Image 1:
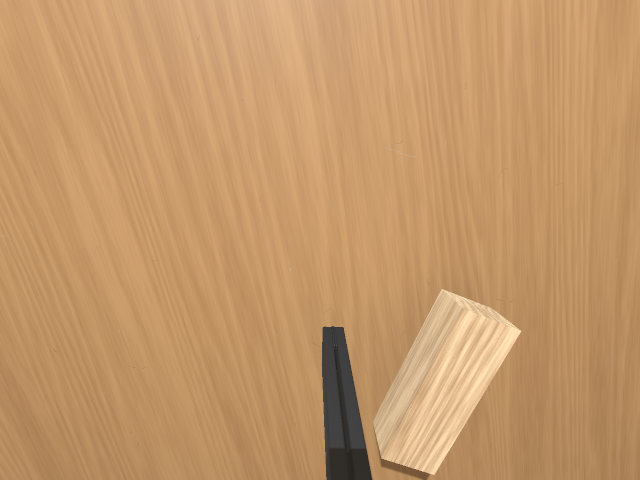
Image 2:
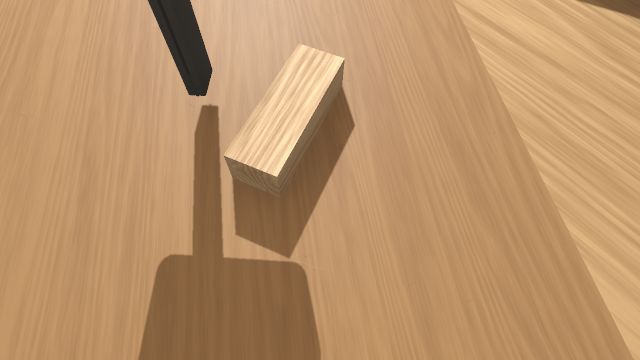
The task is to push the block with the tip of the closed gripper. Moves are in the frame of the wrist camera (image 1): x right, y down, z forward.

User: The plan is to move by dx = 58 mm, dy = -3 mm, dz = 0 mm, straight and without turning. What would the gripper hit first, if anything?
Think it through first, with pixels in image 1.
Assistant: Path of the gripper's tip: (332, 345) to (453, 338)
Height above the table: 12 mm to 12 mm
After 39 mm, a finger hits the block at (428, 373).
Answer: The block
